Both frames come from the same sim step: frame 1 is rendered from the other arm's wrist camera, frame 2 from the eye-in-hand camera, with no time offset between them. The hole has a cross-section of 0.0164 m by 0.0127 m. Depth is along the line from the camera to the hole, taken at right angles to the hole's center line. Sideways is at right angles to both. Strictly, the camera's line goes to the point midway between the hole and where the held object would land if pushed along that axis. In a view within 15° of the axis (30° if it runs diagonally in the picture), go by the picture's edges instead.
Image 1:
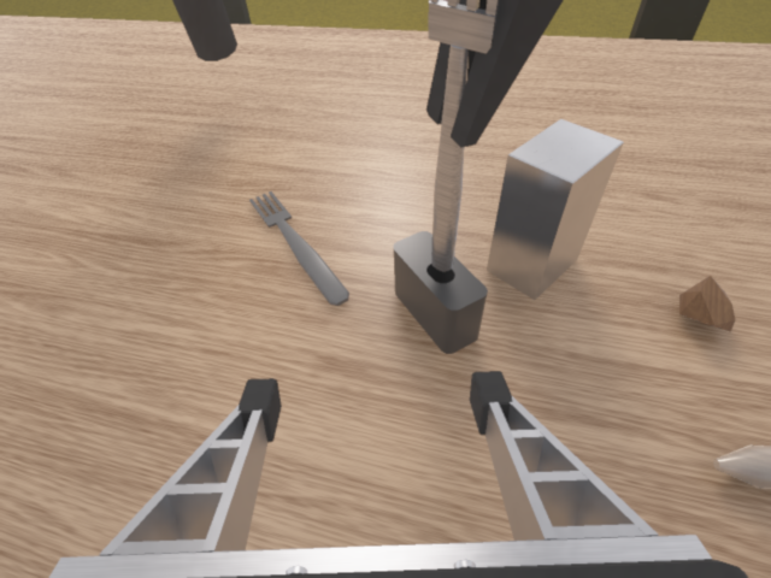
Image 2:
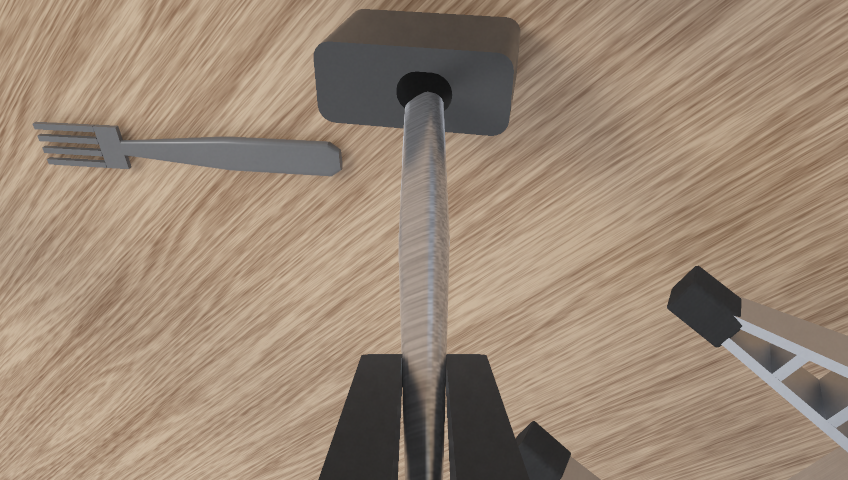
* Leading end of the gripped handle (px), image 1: [441, 266]
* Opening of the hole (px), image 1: [440, 272]
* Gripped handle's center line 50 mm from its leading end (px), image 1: [446, 203]
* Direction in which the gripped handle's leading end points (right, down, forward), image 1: [0.09, 0.48, 0.87]
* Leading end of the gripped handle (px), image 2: [424, 100]
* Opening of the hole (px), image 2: [424, 93]
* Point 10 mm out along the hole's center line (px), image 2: [417, 106]
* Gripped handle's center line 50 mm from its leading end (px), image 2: [424, 213]
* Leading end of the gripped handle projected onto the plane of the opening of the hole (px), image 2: [427, 94]
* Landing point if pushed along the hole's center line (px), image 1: [441, 273]

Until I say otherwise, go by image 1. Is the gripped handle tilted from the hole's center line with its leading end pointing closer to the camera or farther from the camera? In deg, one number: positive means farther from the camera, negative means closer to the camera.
13.0

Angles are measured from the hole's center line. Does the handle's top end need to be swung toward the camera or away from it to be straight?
The top end needs to be swung away from the camera.

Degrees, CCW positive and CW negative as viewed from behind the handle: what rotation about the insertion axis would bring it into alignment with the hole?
-29.8°

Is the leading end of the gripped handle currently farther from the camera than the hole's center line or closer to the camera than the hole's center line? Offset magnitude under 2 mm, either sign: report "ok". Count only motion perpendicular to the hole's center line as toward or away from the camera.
ok

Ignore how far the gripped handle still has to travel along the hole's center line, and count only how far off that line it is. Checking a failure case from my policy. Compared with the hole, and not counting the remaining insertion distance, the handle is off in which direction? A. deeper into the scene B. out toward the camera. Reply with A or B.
B

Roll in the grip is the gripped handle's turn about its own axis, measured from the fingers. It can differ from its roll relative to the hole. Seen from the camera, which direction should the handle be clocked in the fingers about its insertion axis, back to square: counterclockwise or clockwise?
clockwise

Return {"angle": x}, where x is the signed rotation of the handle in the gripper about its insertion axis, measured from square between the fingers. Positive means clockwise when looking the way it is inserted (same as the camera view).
{"angle": -29.8}

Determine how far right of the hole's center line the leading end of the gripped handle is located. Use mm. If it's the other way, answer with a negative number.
0.4

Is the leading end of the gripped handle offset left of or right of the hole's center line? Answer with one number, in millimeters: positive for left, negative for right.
-0.4

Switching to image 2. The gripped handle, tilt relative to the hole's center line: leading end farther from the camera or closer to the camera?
Closer
